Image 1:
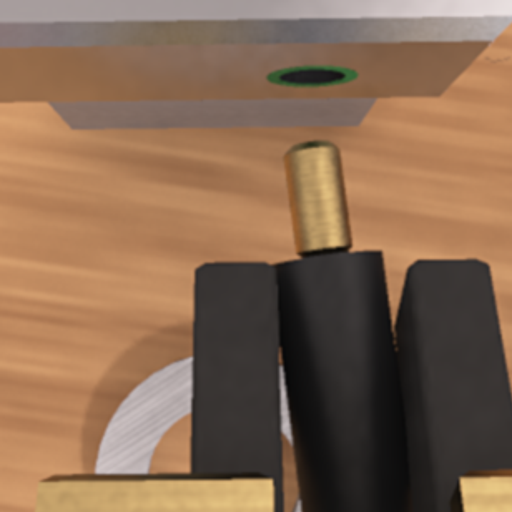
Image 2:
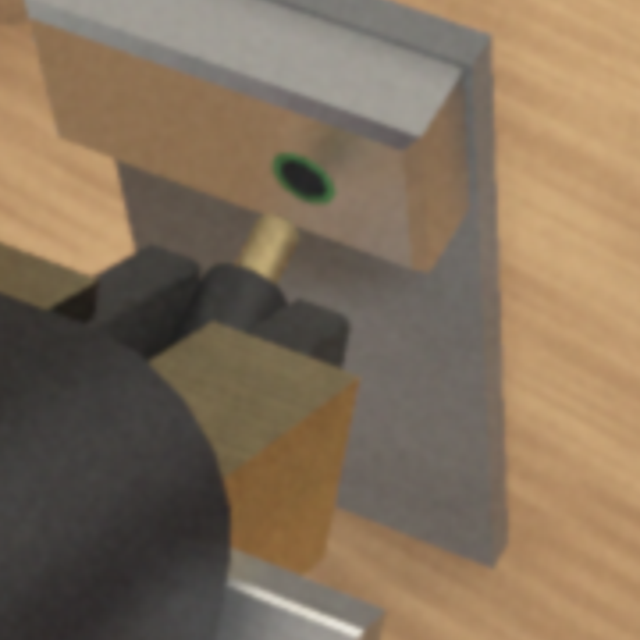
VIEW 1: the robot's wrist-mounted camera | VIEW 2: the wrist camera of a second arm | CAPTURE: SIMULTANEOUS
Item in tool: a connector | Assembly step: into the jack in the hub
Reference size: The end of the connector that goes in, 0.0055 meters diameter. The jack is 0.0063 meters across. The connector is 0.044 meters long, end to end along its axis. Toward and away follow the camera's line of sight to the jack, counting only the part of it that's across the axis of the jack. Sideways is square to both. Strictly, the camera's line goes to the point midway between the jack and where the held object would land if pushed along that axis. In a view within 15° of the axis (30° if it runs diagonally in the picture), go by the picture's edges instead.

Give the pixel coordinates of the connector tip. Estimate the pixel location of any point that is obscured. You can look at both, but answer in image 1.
(310, 144)

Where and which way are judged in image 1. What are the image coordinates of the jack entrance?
(312, 76)

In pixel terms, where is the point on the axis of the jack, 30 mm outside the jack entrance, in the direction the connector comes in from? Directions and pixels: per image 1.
(316, 396)

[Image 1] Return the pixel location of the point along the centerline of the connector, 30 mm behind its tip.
(351, 456)

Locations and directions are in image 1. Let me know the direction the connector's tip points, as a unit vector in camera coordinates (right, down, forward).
[-0.13, -0.99, 0.04]

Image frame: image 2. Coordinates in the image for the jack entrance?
(303, 179)

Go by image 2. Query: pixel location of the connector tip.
(280, 226)

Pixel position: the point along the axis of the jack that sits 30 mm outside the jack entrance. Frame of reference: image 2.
(180, 363)

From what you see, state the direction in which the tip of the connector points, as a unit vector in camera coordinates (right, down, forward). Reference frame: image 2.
[0.31, -0.79, 0.53]

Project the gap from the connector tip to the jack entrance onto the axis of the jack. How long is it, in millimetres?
6.1 mm

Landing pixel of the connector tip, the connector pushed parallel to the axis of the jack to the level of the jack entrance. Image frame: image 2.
(304, 190)

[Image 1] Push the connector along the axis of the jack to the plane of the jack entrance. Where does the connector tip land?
(309, 81)

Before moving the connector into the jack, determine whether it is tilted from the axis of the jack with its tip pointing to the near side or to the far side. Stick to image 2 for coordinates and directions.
far side

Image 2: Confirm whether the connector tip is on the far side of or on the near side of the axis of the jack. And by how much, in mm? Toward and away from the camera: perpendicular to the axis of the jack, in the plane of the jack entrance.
far side, 1.9 mm

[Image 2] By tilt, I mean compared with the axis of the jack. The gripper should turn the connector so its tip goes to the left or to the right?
So the tip goes to the right.

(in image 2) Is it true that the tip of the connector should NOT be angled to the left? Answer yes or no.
yes

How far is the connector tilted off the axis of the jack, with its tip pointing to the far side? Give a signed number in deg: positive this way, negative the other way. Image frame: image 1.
0

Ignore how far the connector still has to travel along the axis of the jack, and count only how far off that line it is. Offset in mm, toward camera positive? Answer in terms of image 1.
-2.1 mm

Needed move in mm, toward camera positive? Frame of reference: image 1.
2.1 mm
